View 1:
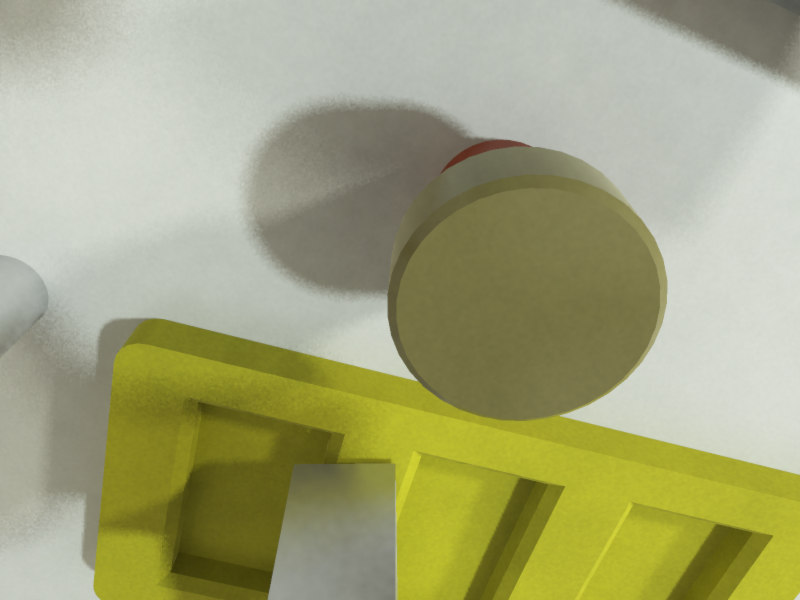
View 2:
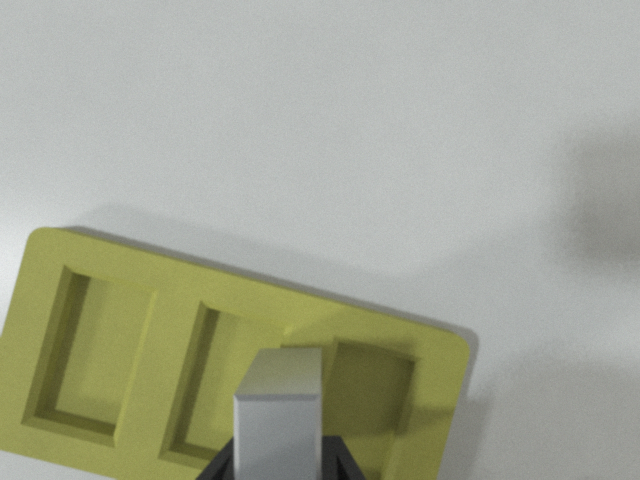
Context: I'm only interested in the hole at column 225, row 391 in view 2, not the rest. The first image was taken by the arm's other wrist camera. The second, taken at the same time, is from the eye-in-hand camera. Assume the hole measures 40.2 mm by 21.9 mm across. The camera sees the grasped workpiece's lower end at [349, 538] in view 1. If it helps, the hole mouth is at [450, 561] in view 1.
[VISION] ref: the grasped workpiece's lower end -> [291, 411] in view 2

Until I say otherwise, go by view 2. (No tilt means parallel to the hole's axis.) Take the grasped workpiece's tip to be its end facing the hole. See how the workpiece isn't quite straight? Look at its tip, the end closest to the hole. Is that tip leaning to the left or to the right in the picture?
Right
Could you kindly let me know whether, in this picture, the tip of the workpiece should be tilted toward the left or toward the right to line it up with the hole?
The tip should be tilted toward the left.
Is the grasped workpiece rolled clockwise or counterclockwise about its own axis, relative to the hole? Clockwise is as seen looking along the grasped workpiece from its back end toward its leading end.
counterclockwise
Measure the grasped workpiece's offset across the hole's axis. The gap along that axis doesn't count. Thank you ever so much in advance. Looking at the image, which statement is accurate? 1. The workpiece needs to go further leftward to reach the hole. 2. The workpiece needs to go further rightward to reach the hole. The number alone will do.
1
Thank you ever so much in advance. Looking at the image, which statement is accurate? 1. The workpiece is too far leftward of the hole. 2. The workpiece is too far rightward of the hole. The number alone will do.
2
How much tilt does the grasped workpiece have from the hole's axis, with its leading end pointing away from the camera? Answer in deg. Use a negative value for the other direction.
-1
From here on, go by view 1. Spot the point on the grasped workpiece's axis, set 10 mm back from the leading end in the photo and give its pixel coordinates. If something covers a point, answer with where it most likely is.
[345, 585]
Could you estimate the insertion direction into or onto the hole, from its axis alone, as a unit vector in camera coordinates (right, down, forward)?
[0.04, -0.46, 0.89]
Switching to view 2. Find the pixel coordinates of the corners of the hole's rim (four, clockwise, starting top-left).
[205, 308], [284, 329], [245, 474], [166, 453]
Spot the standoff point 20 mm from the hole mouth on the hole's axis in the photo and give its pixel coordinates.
[209, 420]
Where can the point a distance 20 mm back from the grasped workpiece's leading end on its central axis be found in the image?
[285, 445]
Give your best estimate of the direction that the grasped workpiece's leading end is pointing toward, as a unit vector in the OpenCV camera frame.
[0.01, -0.01, 1.00]
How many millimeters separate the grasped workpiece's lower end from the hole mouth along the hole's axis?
1 mm
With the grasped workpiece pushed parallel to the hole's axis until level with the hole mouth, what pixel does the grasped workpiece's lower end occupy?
[291, 410]
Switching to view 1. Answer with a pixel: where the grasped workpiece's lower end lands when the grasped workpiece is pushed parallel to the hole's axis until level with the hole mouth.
[349, 536]
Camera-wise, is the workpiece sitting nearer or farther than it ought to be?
nearer
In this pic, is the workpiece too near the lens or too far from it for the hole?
Too near
